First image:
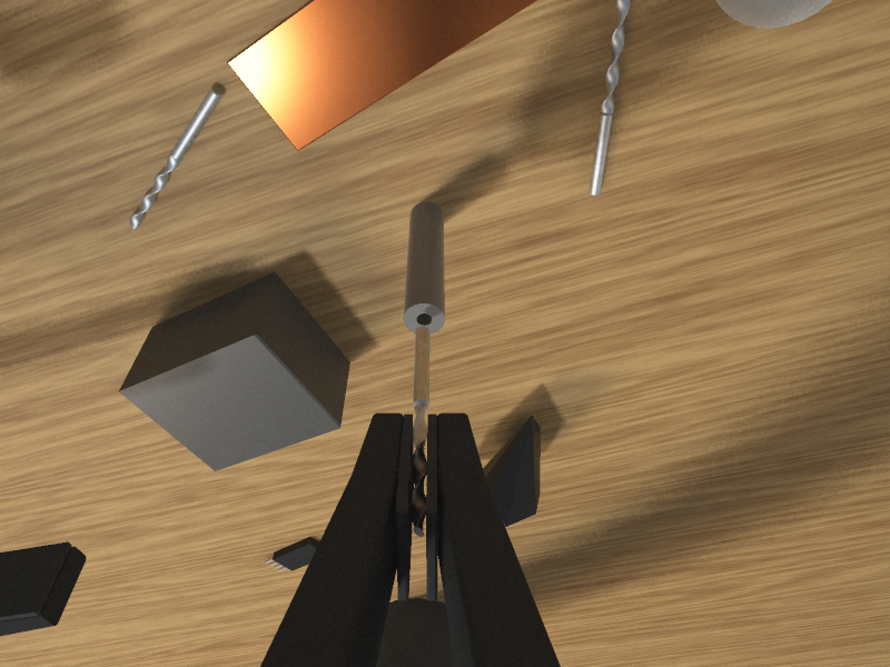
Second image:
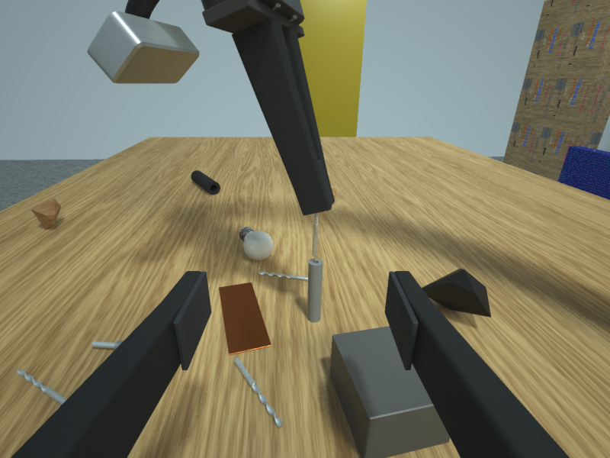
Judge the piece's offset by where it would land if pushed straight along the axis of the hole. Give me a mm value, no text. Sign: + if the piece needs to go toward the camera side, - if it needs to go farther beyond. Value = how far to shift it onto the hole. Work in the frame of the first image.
-1
